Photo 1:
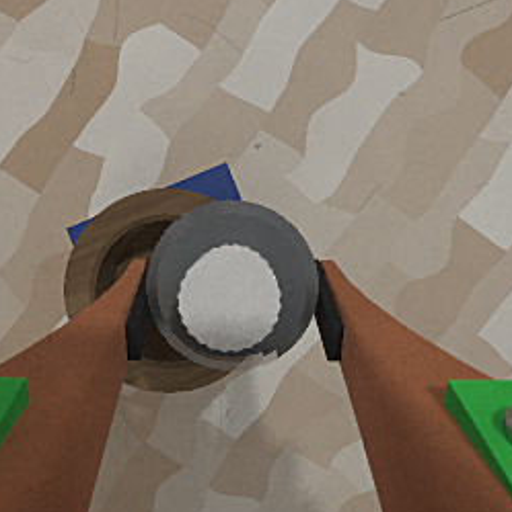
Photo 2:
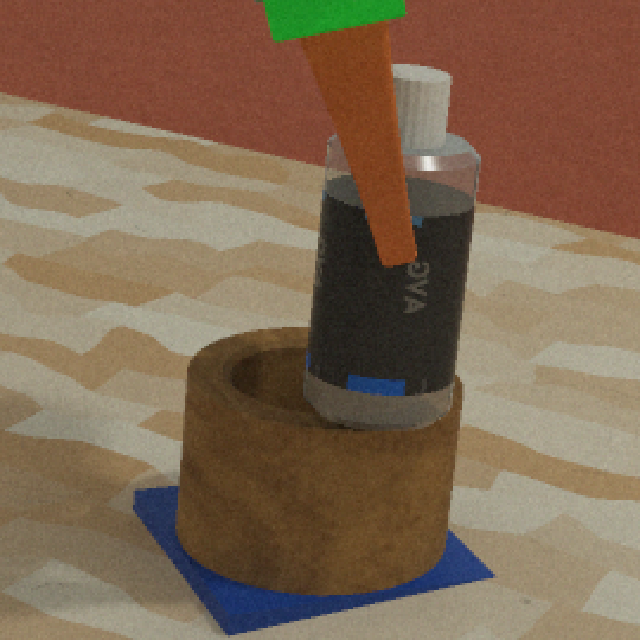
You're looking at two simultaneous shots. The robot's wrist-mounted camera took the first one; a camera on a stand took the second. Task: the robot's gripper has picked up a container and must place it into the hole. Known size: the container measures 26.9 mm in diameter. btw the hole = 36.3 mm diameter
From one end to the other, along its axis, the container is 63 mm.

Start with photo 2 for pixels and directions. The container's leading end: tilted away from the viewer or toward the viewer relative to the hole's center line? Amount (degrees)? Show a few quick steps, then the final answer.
Leading end at (376, 408)
50 mm back along its center line: (405, 143)
If it were straight, that would be at (403, 145)
The difference has a component of 2.3 px away from the viewer
At about 1.51 px/mm, that's 2.3 / 1.51 = 1.5 mm
Its rear end leans asin(1.5 / 50) = 2° that way, so its leading end points toward the viewer
=> toward, 2°

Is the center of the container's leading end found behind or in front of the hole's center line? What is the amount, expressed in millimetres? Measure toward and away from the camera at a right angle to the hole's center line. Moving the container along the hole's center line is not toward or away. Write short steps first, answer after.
Leading end at (376, 408), hole at (327, 375)
Gap along the axis ≈ 1.2 mm
Pushed straight in, it lands at (375, 414)
Its miss has a component of 34.3 px toward the viewer
Scale that way ≈ 2.04 px/mm
Offset = 34.3 / 2.04 = 16.8 mm
=> in front, 16.8 mm

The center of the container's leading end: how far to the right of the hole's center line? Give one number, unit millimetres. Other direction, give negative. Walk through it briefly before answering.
Leading end at (376, 408), hole at (327, 375)
Gap along the axis ≈ 1.2 mm
Pushed straight in, it lands at (375, 414)
Its miss has a component of 51.7 px to the right
Scale that way ≈ 5.43 px/mm
Offset = 51.7 / 5.43 = 9.5 mm
=> 9.5
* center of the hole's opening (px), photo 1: (167, 292)
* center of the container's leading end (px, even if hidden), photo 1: (237, 258)
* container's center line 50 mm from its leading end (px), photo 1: (231, 287)
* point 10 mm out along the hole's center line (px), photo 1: (162, 299)
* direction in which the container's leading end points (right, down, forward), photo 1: [0.04, -0.07, 1.00]
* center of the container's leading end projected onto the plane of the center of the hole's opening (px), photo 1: (236, 257)

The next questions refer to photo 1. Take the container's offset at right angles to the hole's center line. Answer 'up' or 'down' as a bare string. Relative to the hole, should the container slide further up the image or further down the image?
down

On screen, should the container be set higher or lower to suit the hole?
lower
